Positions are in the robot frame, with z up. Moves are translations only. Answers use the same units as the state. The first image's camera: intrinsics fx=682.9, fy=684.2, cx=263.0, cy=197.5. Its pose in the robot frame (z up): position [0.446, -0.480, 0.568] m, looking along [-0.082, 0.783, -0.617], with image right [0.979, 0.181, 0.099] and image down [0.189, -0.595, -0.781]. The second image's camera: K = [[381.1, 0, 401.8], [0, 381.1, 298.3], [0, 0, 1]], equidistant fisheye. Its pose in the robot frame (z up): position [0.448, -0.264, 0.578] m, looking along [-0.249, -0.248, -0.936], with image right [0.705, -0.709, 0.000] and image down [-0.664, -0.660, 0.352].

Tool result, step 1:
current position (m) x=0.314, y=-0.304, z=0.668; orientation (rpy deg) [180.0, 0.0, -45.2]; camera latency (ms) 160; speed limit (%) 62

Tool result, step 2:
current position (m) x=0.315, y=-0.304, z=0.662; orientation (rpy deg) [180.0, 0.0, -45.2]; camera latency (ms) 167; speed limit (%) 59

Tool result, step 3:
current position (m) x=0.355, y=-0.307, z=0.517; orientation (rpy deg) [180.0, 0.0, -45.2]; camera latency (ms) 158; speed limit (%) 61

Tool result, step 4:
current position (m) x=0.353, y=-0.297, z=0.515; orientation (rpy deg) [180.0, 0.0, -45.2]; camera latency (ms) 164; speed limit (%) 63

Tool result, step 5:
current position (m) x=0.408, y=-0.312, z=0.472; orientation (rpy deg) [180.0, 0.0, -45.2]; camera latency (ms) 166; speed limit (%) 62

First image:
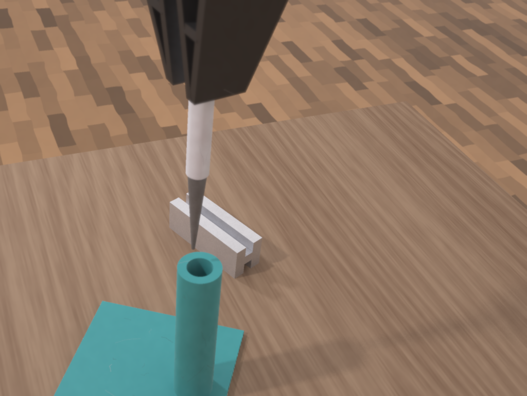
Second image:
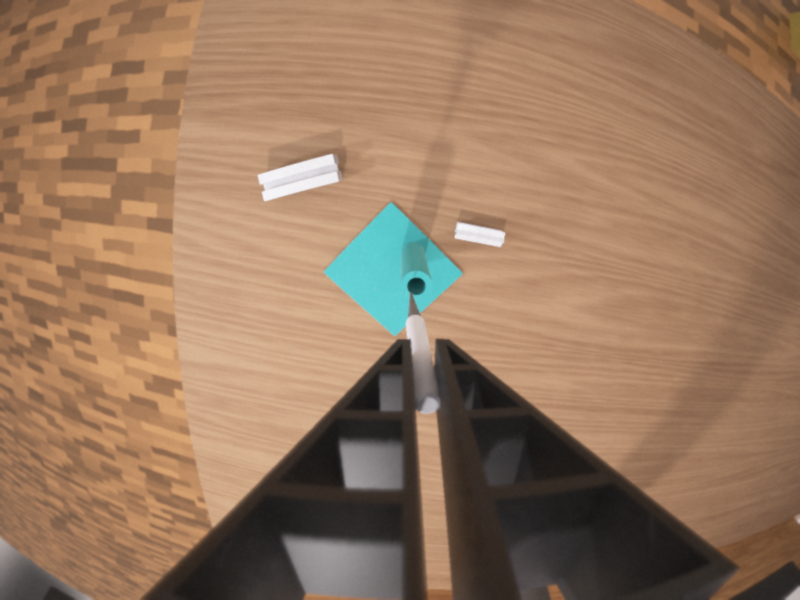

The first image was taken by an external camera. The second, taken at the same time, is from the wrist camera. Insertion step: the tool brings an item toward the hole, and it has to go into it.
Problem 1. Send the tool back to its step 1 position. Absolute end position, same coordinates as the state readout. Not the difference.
x=0.314, y=-0.304, z=0.668
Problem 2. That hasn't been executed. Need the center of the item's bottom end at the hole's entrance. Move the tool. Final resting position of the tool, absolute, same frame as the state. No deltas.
x=0.411, y=-0.313, z=0.465
